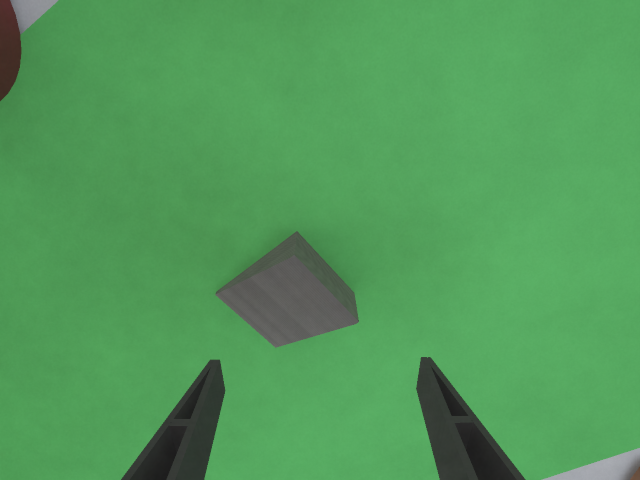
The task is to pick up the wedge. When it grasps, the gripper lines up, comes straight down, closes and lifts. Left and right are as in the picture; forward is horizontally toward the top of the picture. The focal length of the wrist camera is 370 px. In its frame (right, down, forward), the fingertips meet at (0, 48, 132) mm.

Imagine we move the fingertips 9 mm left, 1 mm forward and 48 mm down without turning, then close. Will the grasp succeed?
No
